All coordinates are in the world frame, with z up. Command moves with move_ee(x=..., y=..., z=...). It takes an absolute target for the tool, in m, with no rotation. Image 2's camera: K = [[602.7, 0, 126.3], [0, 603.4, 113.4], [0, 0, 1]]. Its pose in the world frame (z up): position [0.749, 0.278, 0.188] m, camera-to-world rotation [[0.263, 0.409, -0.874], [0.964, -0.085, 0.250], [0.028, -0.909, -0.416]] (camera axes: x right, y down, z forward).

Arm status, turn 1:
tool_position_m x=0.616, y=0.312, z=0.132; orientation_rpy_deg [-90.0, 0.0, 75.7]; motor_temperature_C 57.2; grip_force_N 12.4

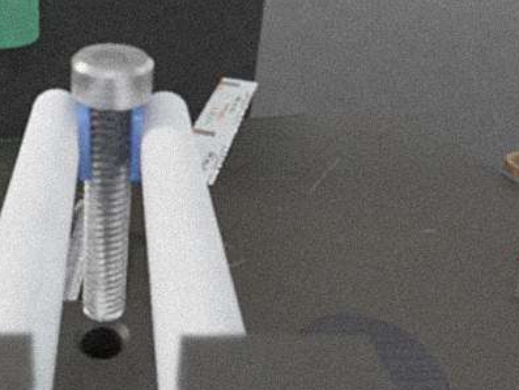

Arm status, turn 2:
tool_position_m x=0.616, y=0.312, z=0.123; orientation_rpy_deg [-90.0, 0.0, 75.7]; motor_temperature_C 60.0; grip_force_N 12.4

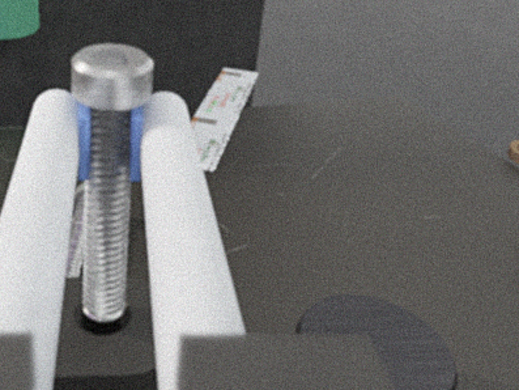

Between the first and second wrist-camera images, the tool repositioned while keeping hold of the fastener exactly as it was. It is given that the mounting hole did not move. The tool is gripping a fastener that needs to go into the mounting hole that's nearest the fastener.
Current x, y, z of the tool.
x=0.616, y=0.312, z=0.123
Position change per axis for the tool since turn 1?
x=0.000, y=0.000, z=-0.009
